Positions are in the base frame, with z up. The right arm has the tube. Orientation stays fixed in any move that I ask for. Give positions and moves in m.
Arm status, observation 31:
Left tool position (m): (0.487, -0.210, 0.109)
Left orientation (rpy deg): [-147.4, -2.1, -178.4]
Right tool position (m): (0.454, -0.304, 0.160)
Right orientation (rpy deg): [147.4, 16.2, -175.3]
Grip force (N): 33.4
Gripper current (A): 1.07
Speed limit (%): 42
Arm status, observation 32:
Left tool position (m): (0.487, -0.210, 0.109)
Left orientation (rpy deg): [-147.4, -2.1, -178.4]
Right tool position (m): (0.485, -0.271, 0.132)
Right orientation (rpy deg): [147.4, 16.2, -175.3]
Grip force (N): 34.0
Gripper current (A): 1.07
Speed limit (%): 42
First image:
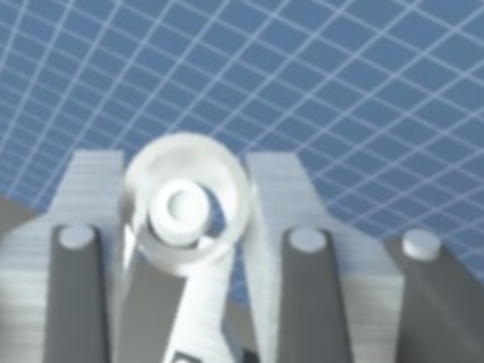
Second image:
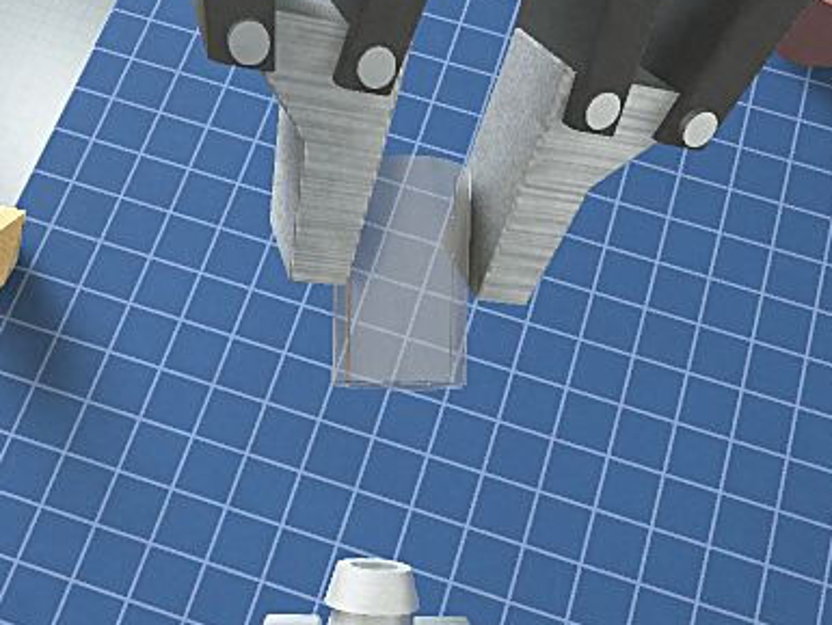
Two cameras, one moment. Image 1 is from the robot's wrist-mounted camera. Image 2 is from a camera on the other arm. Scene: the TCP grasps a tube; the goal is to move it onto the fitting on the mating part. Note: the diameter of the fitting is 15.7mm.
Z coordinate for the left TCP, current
0.109 m
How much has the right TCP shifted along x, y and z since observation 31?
(0.031, 0.033, -0.028)
